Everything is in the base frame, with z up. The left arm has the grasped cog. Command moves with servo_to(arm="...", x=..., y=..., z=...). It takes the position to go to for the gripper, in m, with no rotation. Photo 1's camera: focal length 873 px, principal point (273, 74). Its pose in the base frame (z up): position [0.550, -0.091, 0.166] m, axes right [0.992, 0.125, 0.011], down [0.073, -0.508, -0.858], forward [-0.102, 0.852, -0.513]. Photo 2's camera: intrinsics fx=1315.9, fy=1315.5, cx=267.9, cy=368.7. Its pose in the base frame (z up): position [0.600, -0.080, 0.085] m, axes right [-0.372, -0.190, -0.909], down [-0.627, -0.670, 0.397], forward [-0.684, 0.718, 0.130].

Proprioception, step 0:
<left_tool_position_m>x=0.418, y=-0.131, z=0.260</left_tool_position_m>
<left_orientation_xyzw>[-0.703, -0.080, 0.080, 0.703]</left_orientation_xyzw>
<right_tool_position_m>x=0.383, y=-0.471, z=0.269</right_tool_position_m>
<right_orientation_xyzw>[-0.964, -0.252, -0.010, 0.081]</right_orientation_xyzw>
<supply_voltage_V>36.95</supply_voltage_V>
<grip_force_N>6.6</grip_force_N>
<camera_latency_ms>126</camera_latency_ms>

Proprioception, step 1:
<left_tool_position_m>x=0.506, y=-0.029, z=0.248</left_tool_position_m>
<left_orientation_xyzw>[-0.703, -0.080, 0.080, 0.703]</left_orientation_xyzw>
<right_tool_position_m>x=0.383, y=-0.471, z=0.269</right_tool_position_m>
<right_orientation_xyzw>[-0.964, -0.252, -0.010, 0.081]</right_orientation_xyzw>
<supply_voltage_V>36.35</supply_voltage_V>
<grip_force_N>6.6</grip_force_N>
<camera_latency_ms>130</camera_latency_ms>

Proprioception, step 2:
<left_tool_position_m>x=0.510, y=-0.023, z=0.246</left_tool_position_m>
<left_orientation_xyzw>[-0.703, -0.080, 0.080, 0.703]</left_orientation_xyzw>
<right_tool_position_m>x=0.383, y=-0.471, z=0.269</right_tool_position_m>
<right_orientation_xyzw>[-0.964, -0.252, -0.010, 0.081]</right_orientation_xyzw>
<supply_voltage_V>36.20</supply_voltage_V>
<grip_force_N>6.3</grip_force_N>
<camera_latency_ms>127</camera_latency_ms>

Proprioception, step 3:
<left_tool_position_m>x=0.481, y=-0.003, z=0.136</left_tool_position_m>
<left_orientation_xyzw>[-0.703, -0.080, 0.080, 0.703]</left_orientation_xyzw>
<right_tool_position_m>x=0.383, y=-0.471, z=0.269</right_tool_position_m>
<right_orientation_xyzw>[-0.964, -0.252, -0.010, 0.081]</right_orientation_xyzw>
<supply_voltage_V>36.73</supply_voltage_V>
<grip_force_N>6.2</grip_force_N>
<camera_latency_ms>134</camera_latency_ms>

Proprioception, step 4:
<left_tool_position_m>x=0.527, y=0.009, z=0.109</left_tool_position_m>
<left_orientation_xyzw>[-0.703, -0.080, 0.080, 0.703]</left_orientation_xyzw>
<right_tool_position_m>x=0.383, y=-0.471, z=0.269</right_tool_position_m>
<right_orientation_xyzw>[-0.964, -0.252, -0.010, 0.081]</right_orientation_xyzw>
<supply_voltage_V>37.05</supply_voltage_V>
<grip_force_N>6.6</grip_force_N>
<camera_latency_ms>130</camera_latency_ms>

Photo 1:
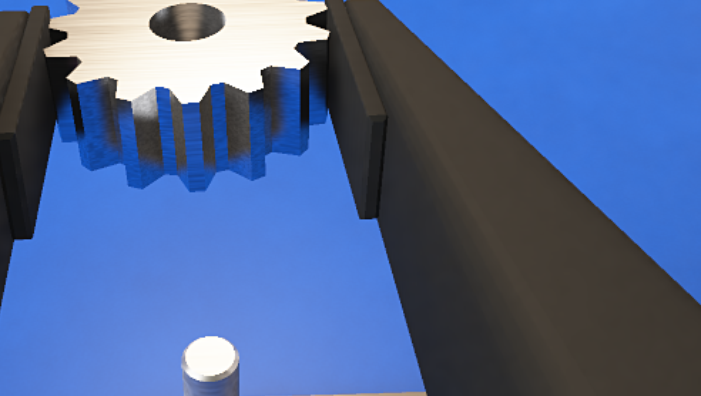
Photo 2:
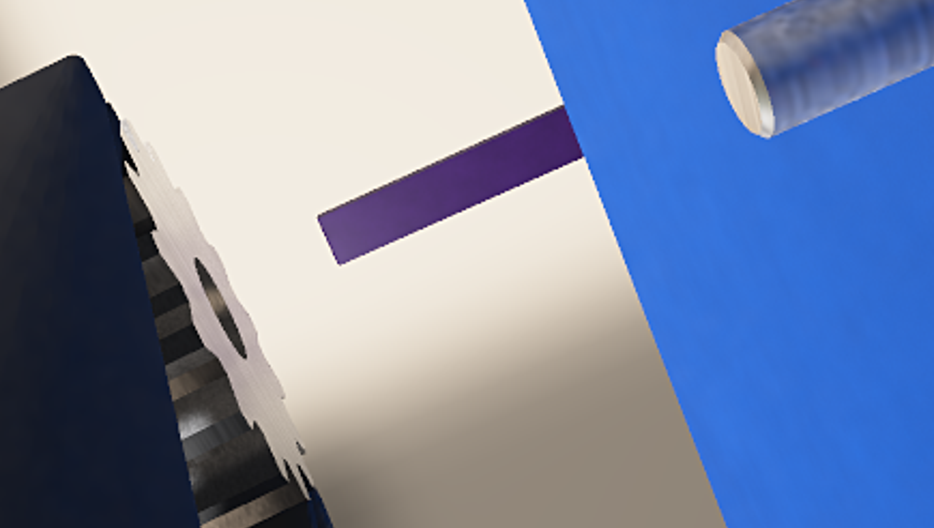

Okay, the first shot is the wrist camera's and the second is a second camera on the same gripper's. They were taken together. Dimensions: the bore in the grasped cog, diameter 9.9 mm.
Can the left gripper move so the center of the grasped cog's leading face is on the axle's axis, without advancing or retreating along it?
servo_to(arm="left", x=0.529, y=0.006, z=0.109)
